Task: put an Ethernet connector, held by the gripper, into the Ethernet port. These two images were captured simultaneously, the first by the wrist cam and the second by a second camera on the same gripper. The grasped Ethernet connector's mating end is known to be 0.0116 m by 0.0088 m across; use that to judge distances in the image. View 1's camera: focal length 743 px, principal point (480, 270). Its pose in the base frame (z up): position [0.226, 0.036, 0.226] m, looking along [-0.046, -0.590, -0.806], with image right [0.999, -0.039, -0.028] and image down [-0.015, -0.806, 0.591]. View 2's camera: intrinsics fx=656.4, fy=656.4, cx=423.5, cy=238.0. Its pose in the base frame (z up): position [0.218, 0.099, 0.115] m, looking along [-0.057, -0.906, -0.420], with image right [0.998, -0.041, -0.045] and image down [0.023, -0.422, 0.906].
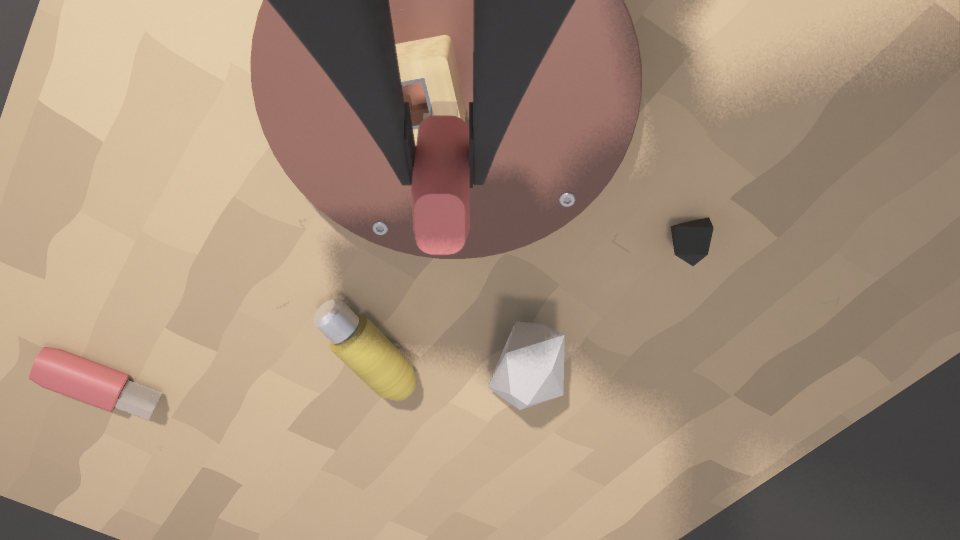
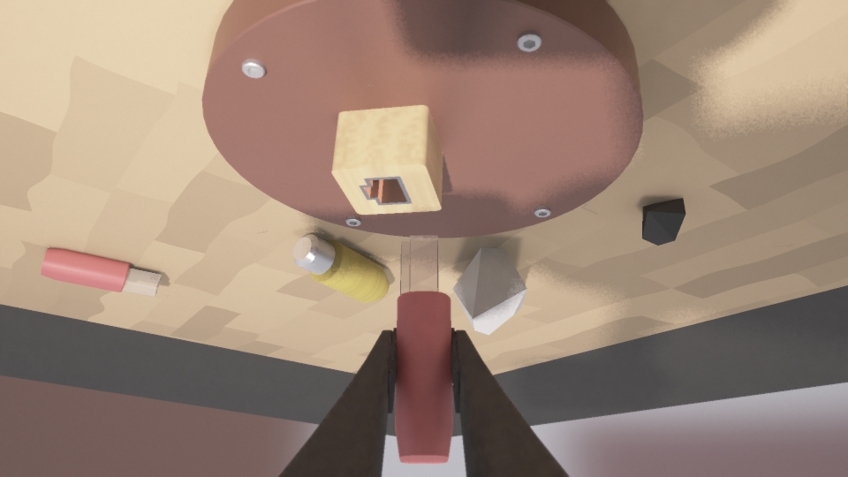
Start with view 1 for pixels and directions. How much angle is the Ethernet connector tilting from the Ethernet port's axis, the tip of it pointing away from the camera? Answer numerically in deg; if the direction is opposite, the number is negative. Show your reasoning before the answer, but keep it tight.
Tip at (445, 121)
30 mm back along its center line: (442, 178)
If it were straight, that would be at (436, 178)
The difference has a component of 2.0 px toward the camera
At about 3.88 px/mm, that's 2.0 / 3.88 = 0.5 mm
Its tail end leans asin(0.5 / 30) = 1° that way, so its tip points away from the camera
Answer: 1
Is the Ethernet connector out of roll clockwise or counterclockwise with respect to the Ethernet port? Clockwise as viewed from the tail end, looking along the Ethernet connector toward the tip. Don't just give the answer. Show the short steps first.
Across its tip, its midline runs from (428, 121) to (462, 121)
Matched to the Ethernet port, that would run from (428, 124) to (461, 118)
So it's rolled about 11° clockwise
Answer: clockwise
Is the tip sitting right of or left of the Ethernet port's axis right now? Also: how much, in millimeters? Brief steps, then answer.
Tip at (445, 121), Ethernet port at (414, 105)
Gap along the axis ≈ 15.8 mm
Pushed straight in, it lands at (448, 96)
Its miss has a component of 32.7 px right
Scale that way ≈ 3.64 px/mm
Offset = 32.7 / 3.64 = 9.0 mm
Answer: 9.0 mm right
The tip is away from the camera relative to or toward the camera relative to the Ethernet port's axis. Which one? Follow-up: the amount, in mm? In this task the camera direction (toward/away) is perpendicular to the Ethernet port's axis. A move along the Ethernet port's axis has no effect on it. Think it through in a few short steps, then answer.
View 1: tip at (445, 121), Ethernet port at (414, 105)
View 2: tip at (423, 245), Ethernet port at (388, 191)
Let g be the gap along the axis, d the offset away from view 1's camera, and s the offset to the right in view 1
s ≈ 9.0 mm
In view 1 it looks 2.0 mm out along the axis: 0.42 g + 0.91 d - 0.05 s = 2.0
In view 2 it looks 12.3 mm out along the axis: 0.88 g + 0.48 d + 0.06 s = 12.3
Solving: g = 15.9 mm, d = -4.6 mm
Answer: 4.6 mm toward
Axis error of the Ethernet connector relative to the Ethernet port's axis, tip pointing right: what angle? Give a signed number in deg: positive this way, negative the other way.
-2
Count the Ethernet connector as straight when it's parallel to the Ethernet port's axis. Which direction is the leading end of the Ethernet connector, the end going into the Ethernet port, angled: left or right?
left
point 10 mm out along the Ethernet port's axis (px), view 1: (410, 120)
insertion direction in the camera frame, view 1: [0.03, -0.59, 0.81]
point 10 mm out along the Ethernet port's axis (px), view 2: (386, 226)
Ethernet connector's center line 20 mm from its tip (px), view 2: (423, 324)
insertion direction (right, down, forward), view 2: [0.05, -0.91, 0.42]
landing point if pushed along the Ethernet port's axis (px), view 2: (426, 188)
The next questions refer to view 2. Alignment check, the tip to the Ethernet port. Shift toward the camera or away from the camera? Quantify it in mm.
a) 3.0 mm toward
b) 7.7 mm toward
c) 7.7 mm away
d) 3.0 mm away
d
